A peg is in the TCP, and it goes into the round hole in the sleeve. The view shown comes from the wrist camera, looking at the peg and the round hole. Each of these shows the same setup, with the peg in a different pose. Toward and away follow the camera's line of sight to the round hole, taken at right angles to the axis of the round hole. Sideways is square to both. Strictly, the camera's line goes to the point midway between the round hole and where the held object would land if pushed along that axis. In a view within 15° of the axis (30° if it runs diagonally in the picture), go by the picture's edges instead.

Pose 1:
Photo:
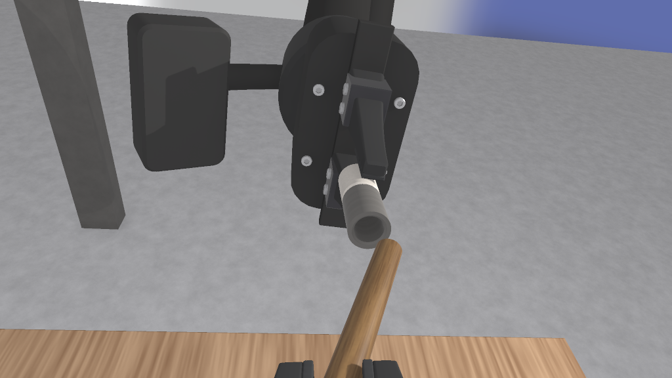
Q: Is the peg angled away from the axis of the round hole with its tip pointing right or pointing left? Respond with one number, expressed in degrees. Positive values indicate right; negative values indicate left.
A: 21
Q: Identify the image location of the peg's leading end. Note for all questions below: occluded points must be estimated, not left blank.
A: (388, 249)
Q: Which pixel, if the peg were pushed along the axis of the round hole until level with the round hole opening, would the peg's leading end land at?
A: (382, 229)
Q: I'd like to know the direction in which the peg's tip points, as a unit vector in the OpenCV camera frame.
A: [0.30, -0.46, 0.84]

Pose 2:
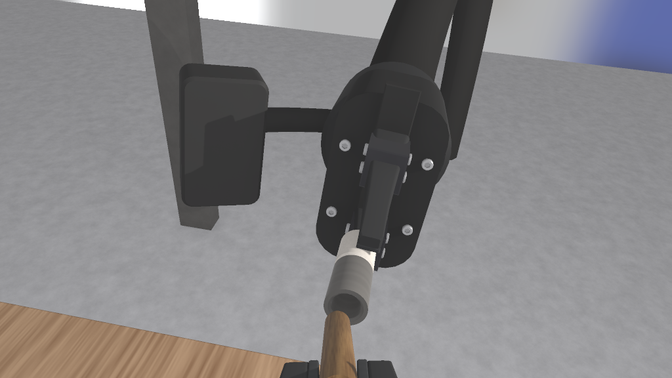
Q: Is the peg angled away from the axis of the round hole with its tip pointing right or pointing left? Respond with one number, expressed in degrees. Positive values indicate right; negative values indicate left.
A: -3
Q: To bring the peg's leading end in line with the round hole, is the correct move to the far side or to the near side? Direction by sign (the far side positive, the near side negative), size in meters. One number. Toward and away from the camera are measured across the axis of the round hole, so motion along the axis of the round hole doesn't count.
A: -0.0043
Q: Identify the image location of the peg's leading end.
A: (337, 323)
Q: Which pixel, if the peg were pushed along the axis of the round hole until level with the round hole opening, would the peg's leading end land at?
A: (338, 318)
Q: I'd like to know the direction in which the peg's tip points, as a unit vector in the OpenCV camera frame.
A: [0.00, 0.06, 1.00]

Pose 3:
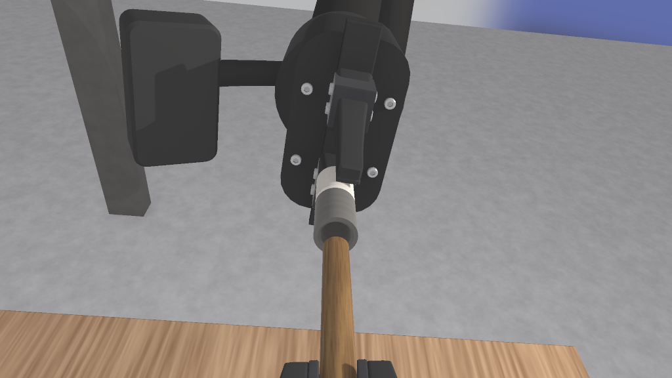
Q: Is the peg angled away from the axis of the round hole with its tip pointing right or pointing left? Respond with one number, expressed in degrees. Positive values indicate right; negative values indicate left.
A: 0
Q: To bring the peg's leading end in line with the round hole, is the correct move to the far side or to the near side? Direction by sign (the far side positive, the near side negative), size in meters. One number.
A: 0.0000
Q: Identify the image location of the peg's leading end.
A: (335, 247)
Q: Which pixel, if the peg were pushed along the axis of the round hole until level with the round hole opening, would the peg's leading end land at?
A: (335, 236)
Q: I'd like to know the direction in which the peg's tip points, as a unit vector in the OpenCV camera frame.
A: [-0.01, -0.47, 0.88]

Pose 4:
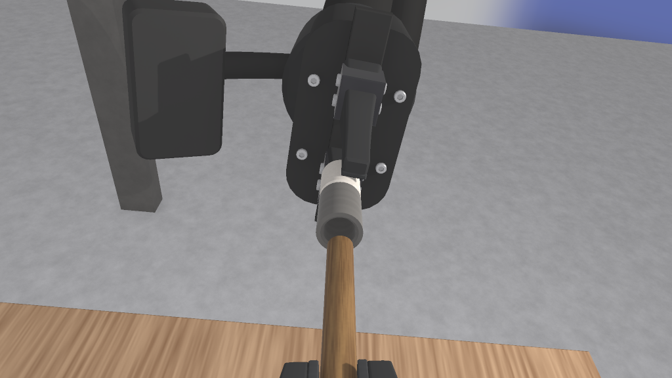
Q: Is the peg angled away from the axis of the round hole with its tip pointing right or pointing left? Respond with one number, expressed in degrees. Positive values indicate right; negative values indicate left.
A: 0
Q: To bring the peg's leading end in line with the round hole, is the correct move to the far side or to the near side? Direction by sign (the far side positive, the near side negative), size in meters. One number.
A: -0.0044
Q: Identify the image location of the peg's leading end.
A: (340, 246)
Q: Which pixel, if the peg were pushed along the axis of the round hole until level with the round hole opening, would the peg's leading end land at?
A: (340, 246)
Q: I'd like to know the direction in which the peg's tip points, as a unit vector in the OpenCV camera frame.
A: [0.01, -0.47, 0.88]

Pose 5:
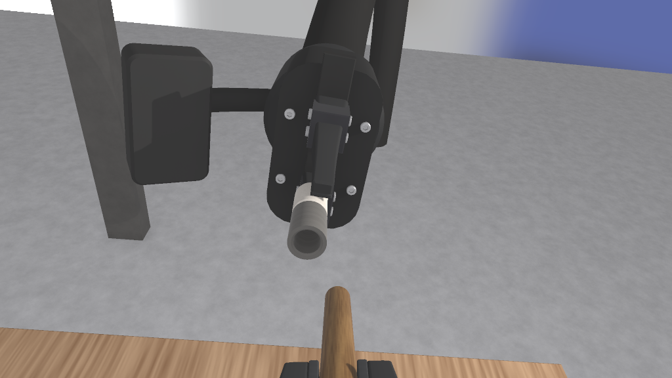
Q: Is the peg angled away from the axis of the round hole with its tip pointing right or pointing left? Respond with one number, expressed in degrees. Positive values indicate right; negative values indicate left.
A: 1
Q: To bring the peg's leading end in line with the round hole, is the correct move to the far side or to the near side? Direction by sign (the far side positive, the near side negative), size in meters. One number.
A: -0.0052
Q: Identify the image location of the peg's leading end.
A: (337, 298)
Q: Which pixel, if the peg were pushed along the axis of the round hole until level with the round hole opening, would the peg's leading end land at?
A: (336, 257)
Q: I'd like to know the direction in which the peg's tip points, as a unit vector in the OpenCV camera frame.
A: [0.00, -0.11, 0.99]

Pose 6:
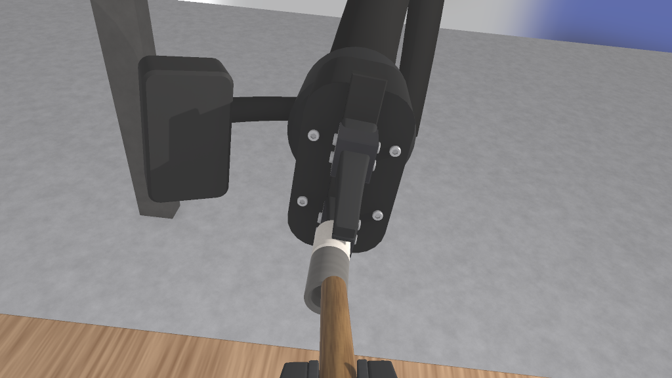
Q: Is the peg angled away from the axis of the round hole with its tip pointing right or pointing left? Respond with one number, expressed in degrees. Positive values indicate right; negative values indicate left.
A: -3
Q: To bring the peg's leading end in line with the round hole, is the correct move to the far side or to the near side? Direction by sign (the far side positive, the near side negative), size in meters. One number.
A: 0.0058
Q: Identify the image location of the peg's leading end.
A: (333, 287)
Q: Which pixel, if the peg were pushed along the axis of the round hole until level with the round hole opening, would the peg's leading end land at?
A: (334, 284)
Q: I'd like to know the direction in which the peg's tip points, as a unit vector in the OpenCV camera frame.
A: [-0.02, -0.18, 0.98]

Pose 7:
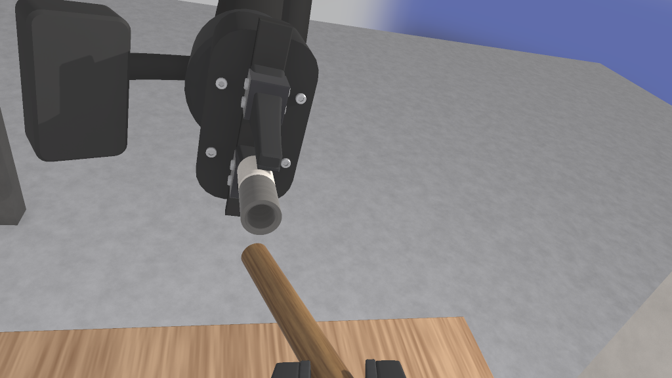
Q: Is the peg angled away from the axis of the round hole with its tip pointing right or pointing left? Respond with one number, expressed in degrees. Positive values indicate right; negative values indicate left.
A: -16
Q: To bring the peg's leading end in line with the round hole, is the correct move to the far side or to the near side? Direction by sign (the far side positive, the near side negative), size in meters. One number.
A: 0.0035
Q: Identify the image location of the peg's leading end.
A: (254, 254)
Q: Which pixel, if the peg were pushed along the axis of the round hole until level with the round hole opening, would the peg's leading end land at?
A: (249, 209)
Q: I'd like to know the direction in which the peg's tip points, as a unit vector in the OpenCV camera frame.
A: [-0.48, -0.44, 0.76]

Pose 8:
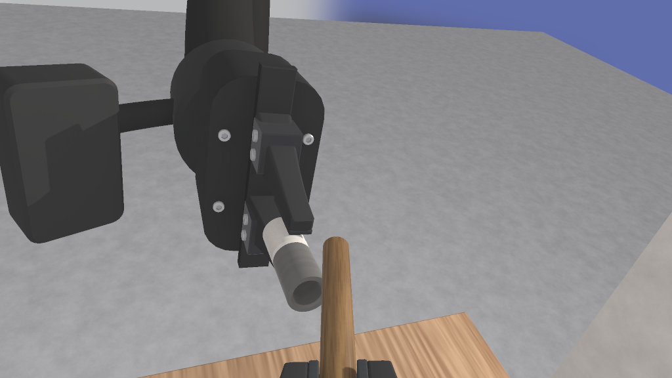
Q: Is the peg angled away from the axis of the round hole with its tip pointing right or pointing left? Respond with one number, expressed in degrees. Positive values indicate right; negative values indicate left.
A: 18
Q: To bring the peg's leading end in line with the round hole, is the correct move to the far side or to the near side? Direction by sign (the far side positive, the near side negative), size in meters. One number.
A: 0.0123
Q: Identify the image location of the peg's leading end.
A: (335, 247)
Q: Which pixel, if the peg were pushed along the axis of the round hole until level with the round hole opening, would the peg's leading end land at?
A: (333, 244)
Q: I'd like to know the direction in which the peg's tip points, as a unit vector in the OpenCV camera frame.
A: [-0.01, -0.47, 0.88]
